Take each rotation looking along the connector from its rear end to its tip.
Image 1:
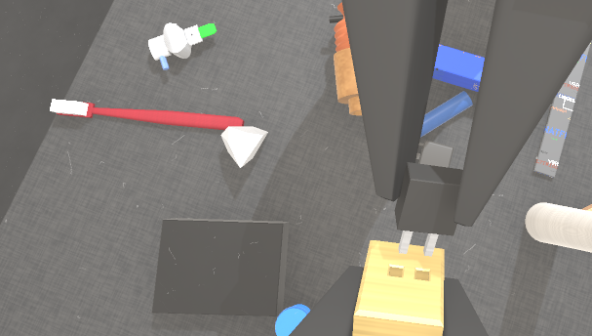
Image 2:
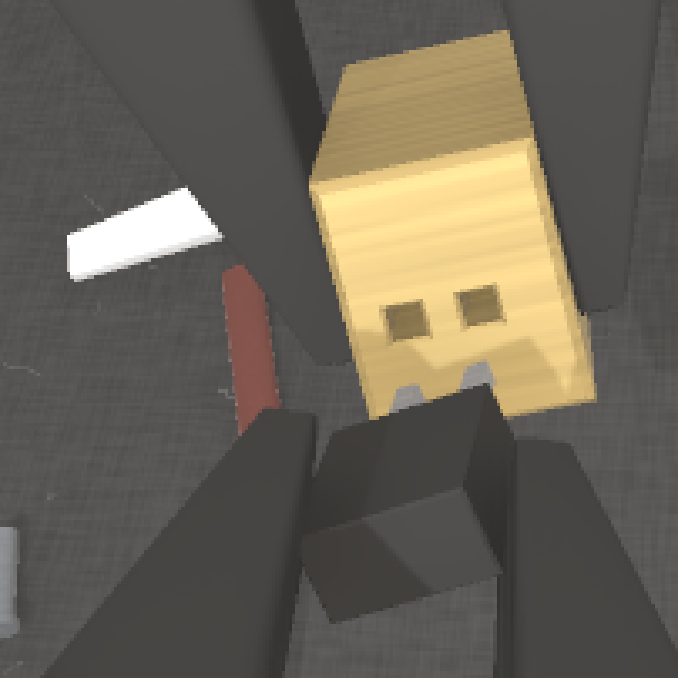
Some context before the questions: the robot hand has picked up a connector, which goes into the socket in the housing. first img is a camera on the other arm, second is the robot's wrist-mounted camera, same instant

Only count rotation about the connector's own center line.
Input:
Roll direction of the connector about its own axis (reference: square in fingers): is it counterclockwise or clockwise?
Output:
counterclockwise

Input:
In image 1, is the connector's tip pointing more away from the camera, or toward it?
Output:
away
